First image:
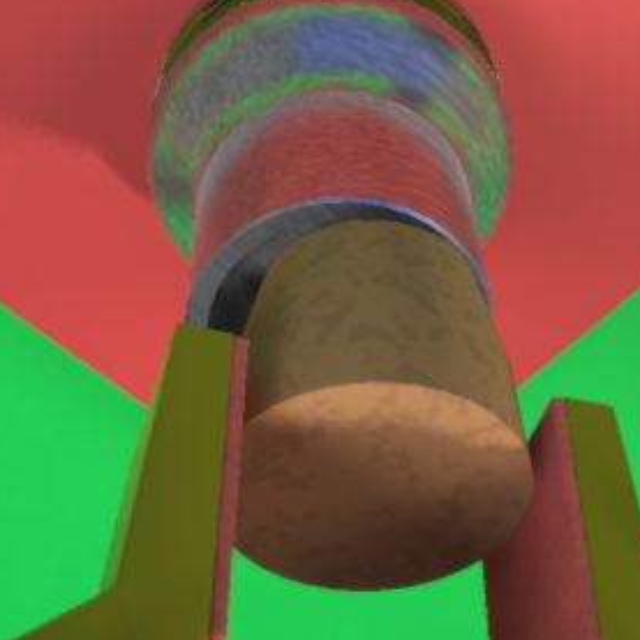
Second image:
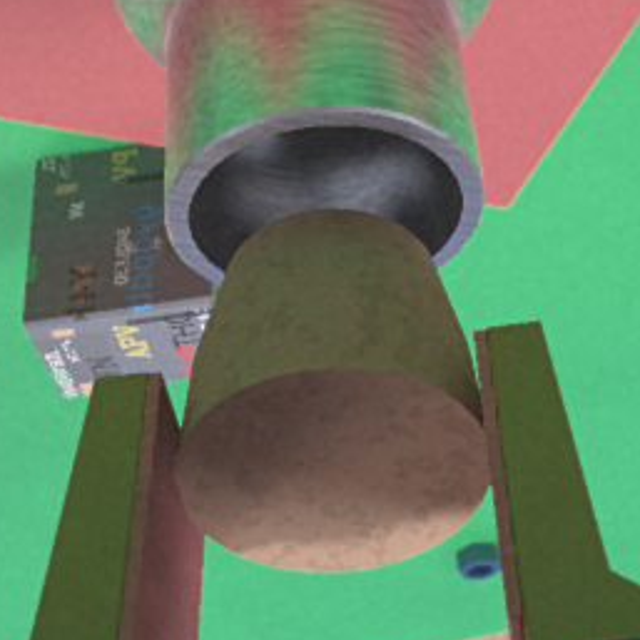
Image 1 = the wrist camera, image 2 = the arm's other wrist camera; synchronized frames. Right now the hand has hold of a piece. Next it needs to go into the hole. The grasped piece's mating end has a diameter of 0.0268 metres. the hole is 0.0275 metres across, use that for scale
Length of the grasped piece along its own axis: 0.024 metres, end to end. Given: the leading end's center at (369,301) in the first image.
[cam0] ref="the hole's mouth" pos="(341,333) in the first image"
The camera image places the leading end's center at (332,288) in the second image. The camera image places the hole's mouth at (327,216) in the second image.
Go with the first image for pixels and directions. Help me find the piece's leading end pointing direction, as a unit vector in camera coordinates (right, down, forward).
[-0.08, -0.62, 0.78]
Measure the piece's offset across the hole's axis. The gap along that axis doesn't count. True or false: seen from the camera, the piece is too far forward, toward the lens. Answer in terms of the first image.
True
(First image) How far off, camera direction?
6 mm too close to the camera.
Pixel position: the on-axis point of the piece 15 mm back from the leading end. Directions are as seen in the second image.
(333,400)
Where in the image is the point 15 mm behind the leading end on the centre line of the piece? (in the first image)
(371,415)
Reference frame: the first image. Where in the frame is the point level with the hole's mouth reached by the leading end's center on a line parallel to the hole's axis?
(367,280)
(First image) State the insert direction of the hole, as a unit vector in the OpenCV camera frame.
[-0.12, -0.46, 0.88]
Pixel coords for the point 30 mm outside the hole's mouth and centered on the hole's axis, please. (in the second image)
(348,487)
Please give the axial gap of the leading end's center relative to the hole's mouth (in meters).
0.004
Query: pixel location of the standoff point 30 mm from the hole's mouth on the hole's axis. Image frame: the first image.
(350,531)
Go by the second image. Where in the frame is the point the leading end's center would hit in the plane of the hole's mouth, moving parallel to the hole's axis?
(329,257)
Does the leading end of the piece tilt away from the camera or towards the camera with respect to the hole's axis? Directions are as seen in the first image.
towards
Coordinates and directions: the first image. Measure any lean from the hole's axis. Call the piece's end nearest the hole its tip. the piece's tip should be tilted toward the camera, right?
no
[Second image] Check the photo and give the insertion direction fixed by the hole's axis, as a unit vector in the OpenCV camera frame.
[-0.12, -0.75, 0.65]
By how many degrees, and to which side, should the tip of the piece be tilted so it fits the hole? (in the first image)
2° to the left
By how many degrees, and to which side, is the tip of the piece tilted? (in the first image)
2° to the right
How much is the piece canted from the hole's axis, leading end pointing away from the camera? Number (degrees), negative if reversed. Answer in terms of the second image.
+11
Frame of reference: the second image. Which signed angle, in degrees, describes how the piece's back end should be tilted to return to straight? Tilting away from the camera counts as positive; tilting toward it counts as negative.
+11°
